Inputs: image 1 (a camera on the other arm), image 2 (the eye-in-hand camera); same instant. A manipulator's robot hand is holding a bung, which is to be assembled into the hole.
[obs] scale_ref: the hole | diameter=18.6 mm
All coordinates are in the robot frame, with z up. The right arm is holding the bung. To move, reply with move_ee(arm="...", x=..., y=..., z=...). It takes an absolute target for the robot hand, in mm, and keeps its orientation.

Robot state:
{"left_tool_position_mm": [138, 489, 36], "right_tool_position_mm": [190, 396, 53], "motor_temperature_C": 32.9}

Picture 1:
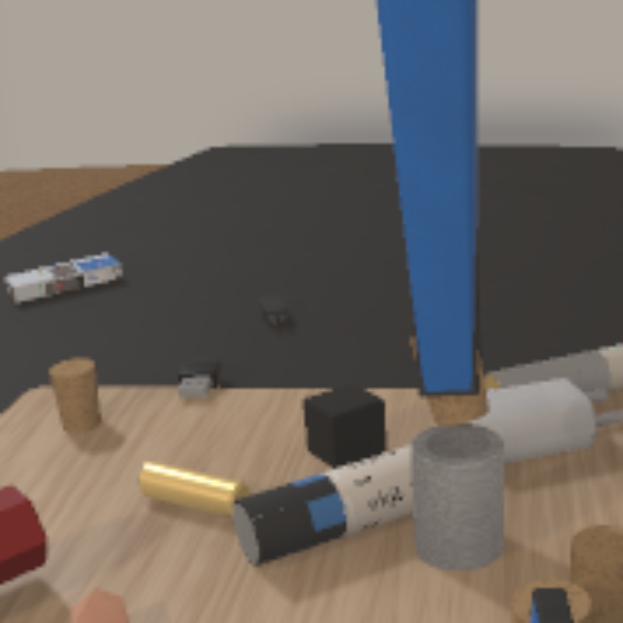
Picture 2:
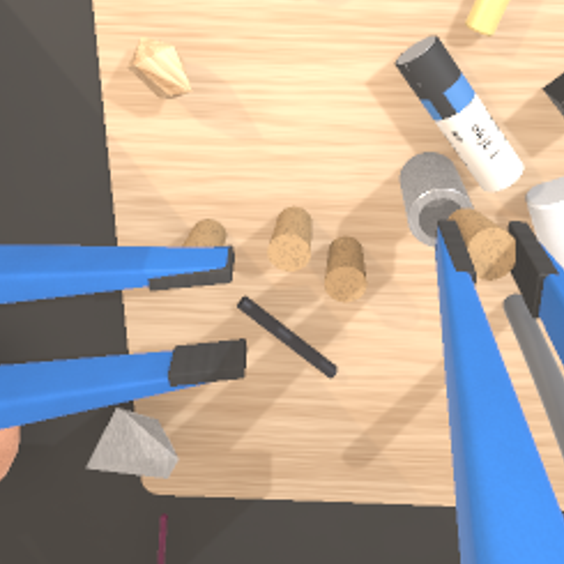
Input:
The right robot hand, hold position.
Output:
move_ee(arm="right", x=190, y=396, z=53)
